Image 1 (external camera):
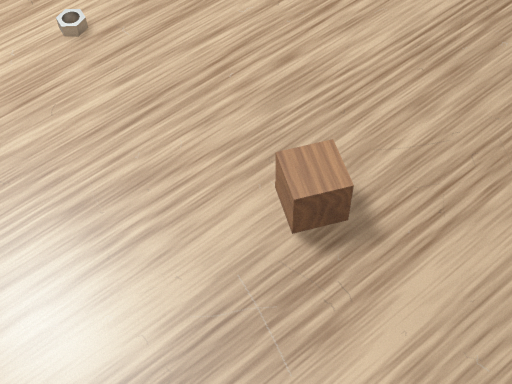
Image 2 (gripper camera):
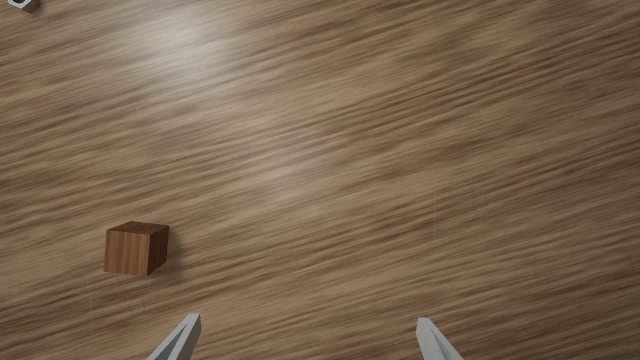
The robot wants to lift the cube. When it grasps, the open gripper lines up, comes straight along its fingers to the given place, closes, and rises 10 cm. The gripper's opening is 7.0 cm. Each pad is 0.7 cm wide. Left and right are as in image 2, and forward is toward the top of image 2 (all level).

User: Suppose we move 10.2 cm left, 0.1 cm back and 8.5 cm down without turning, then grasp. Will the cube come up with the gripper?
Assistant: Yes.
